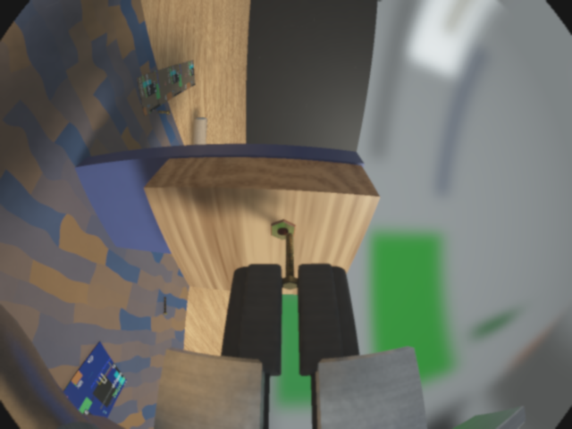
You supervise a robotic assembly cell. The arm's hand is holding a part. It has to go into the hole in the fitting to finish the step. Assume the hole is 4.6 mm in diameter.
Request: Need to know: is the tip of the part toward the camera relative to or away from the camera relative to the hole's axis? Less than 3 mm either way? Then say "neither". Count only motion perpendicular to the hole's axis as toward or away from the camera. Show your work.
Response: Tip at (289, 235), hole at (282, 231)
Gap along the axis ≈ 2.8 mm
Pushed straight in, it lands at (289, 229)
Its miss has a component of 1.7 px toward the camera
Scale that way ≈ 1.85 px/mm
Offset = 1.7 / 1.85 = 0.9 mm
Final answer: neither
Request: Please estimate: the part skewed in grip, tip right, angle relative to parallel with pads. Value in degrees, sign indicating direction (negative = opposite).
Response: 0
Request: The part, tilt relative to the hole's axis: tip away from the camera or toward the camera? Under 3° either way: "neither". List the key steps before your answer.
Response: If it were straight, the part would be seen about 46° from end-on
It's seen about 47° from end-on
Its tail end leans 47 - 46 = 1° away from the camera, so its tip points toward the camera
Final answer: neither
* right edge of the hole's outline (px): (288, 231)
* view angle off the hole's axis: 45°
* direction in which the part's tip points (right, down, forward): [0.00, -0.68, 0.73]
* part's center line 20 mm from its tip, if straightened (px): (290, 281)
